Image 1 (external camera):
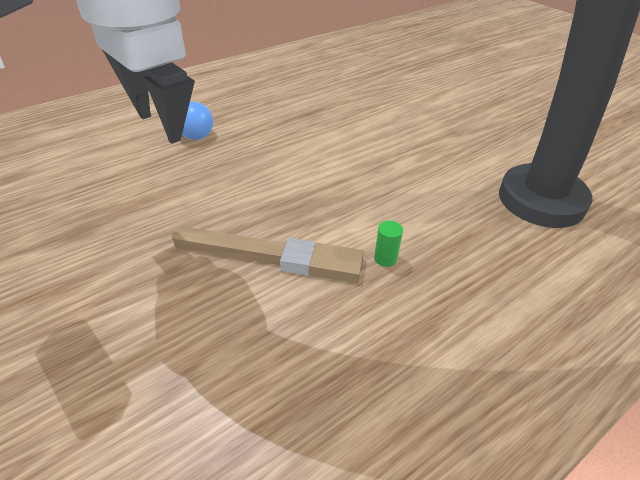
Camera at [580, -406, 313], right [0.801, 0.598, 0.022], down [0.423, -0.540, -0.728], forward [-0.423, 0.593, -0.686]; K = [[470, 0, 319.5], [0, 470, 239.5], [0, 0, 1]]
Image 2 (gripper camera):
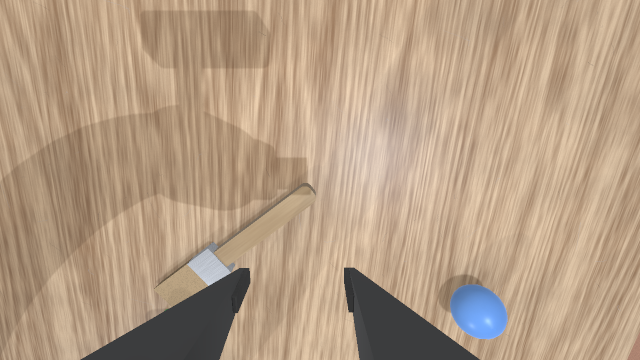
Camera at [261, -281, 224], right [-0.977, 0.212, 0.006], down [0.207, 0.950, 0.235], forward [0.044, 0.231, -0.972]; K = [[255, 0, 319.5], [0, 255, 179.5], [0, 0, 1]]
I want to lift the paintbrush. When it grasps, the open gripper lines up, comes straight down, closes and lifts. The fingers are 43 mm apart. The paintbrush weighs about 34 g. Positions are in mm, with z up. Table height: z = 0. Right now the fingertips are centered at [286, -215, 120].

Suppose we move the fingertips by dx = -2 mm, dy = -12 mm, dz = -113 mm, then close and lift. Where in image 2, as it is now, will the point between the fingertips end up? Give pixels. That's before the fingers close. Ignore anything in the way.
[306, 185]

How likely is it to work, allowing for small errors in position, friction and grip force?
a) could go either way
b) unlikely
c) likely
b

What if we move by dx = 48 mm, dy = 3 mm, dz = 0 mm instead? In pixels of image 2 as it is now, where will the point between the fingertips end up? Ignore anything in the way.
[199, 298]

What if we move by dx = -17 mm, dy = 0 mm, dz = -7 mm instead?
[331, 259]
